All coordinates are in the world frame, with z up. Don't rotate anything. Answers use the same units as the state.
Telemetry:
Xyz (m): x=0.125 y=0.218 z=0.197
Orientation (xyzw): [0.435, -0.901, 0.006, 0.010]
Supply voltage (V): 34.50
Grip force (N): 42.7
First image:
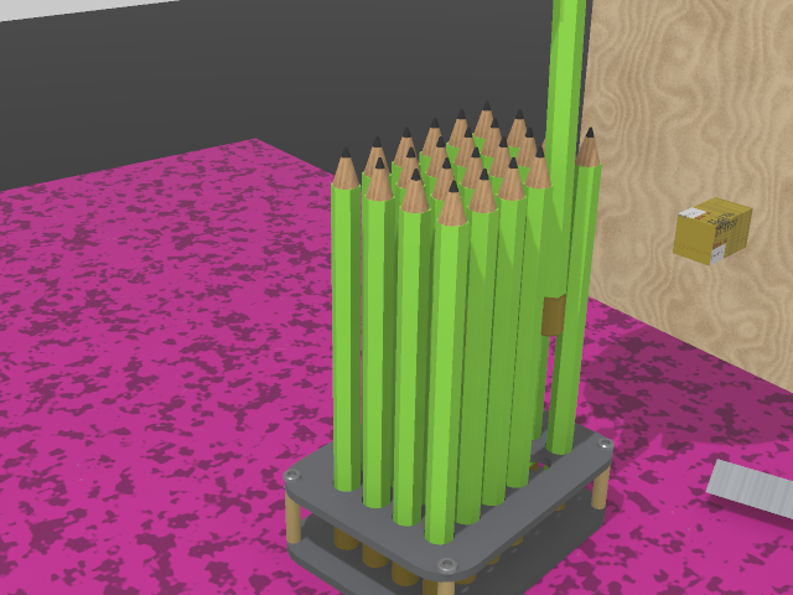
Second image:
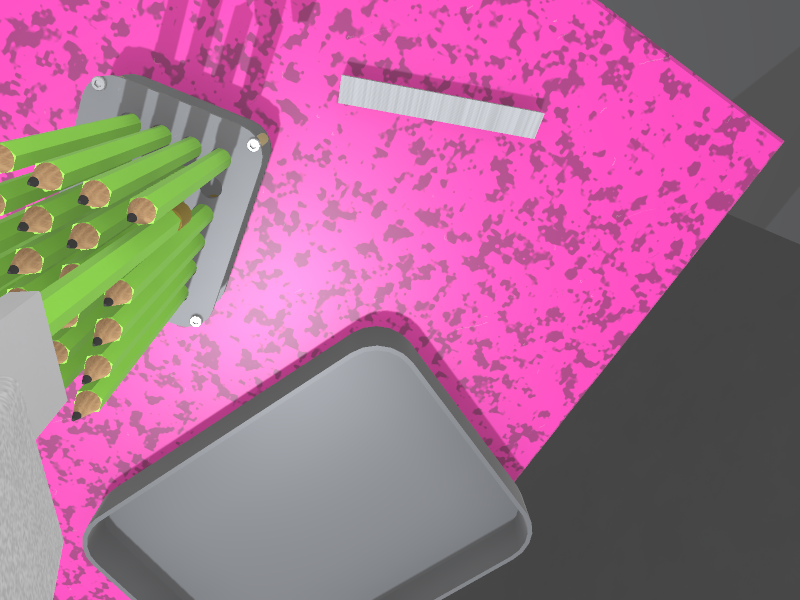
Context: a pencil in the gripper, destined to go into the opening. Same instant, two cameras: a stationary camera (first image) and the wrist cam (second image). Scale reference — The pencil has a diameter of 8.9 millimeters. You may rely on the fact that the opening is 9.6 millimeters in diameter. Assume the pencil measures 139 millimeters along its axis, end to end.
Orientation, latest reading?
[0.435, -0.901, 0.006, 0.010]
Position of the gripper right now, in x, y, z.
x=0.125 y=0.218 z=0.197
